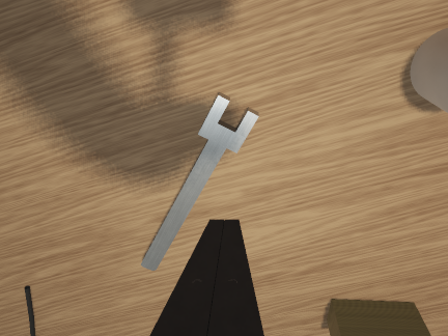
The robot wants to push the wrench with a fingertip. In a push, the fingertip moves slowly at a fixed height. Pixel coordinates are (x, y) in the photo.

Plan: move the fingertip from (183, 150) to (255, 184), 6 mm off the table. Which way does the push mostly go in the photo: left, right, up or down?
right

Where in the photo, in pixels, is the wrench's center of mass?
(192, 187)

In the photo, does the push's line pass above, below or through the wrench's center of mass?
Above it

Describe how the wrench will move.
It slides, and turns clockwise by about 35° (seen from above).
